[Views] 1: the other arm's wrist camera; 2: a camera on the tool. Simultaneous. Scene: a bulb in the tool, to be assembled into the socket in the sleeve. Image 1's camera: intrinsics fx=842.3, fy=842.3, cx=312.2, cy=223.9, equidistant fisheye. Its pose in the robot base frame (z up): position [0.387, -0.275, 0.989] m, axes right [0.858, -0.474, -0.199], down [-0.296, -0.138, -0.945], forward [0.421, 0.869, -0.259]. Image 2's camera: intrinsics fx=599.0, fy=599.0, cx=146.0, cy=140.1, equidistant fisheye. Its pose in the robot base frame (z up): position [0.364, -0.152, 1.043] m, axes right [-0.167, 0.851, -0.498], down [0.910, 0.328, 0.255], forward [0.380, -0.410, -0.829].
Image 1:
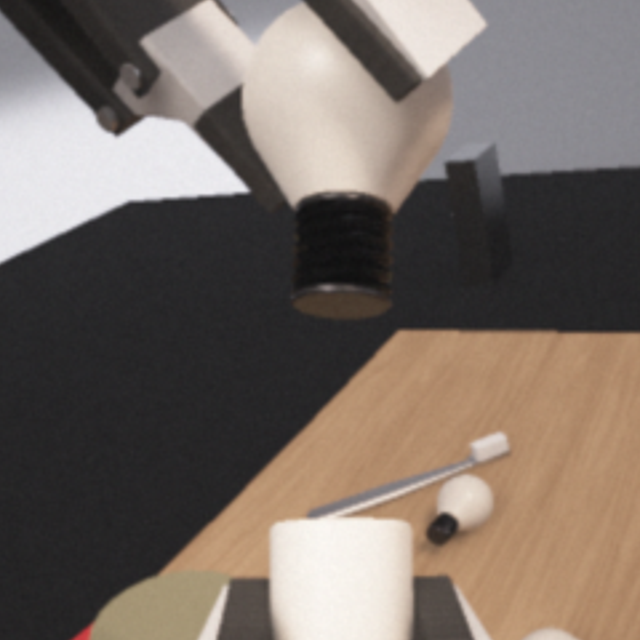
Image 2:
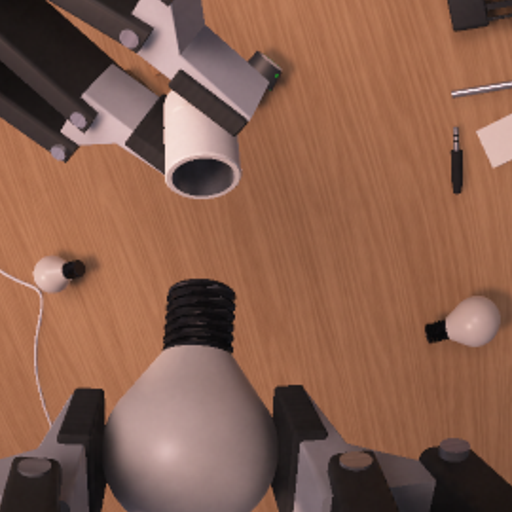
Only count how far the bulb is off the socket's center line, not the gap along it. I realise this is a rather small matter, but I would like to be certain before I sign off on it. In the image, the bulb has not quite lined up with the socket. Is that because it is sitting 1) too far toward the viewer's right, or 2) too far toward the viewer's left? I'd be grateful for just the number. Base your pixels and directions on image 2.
2
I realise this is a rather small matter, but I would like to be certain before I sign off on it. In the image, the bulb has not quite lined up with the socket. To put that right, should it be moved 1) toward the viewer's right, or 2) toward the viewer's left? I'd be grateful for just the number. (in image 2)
1
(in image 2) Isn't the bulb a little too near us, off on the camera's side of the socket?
Yes
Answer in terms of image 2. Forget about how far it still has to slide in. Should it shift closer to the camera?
No
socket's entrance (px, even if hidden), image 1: (341, 525)
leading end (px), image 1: (340, 306)
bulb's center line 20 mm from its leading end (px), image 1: (345, 171)
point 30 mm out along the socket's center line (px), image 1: (339, 304)
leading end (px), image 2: (201, 292)
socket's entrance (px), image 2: (203, 178)
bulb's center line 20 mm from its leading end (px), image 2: (195, 387)
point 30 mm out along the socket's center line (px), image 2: (208, 297)
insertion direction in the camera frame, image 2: [0.02, -0.76, 0.65]
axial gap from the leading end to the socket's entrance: 29.2 mm
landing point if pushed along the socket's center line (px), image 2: (197, 176)
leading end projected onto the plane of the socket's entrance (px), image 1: (343, 524)
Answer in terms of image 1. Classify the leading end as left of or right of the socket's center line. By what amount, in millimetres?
0.2 mm right
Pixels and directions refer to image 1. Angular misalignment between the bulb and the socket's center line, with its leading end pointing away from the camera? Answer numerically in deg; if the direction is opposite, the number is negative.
4
